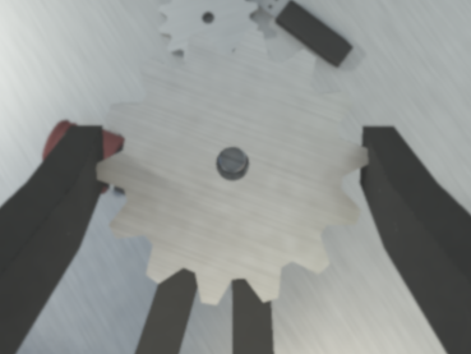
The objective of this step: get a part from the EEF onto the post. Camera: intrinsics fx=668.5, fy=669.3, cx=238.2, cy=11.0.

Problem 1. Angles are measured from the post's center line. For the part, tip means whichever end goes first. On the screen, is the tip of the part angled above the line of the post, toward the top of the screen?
Yes
